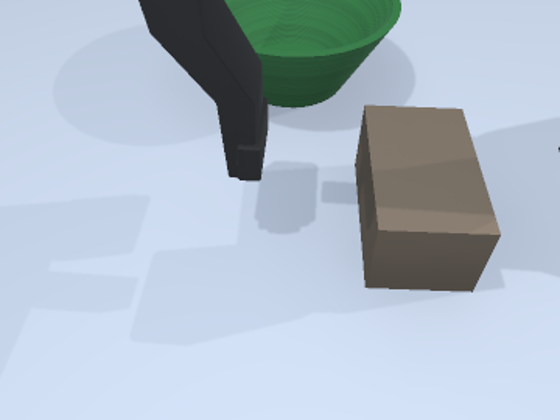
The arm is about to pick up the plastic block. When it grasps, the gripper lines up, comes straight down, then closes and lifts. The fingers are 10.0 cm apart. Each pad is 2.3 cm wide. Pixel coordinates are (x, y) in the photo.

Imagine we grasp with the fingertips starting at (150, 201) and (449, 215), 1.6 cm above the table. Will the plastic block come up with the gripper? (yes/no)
no
